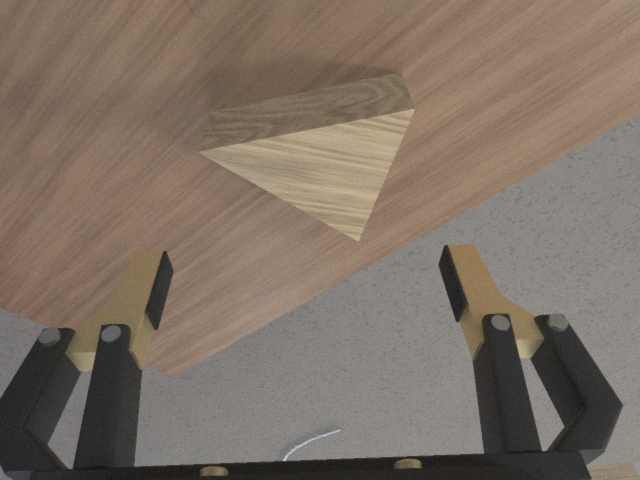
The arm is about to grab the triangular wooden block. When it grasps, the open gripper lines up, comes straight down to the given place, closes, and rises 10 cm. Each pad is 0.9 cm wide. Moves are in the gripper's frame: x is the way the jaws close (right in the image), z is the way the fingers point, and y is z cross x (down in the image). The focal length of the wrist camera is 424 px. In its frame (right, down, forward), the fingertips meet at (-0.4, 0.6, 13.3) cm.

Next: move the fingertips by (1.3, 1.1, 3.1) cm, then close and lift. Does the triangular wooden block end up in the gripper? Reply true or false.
false

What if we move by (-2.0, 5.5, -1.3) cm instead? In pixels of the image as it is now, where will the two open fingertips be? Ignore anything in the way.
(145, 384) and (368, 377)

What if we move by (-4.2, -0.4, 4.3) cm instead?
(77, 170) and (306, 166)

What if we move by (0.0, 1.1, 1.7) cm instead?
(187, 245) and (423, 240)
